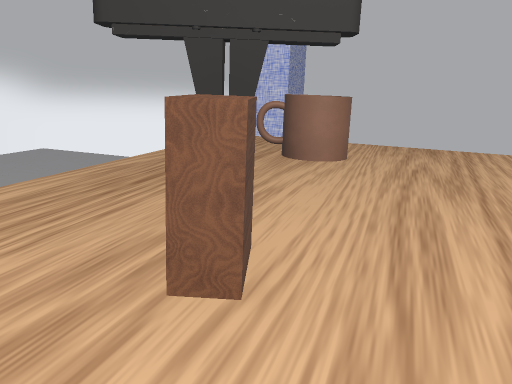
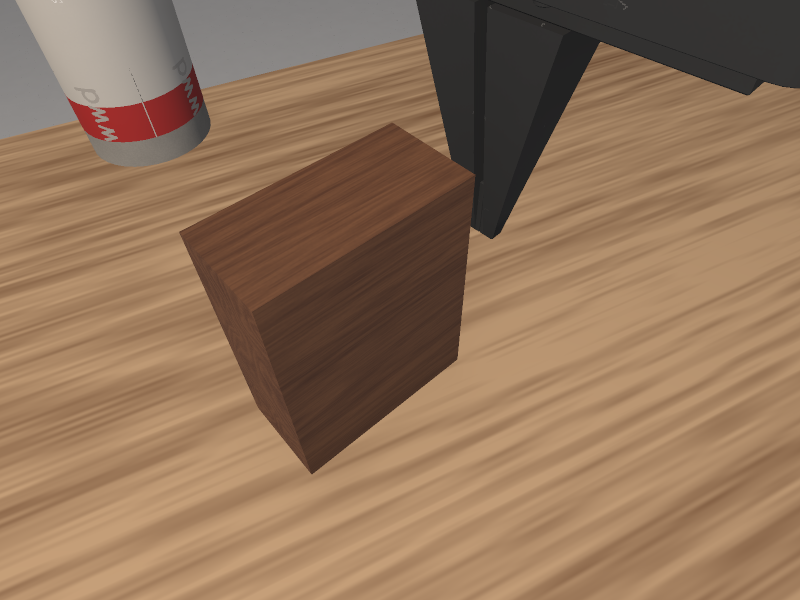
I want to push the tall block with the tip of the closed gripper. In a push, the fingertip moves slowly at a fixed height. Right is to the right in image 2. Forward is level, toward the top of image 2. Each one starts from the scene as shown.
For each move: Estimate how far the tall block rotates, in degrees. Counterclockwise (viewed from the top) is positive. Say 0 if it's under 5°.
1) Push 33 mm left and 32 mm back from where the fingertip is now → 0
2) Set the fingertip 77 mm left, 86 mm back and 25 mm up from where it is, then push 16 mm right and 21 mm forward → 0
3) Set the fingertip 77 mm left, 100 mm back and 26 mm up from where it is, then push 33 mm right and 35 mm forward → 8
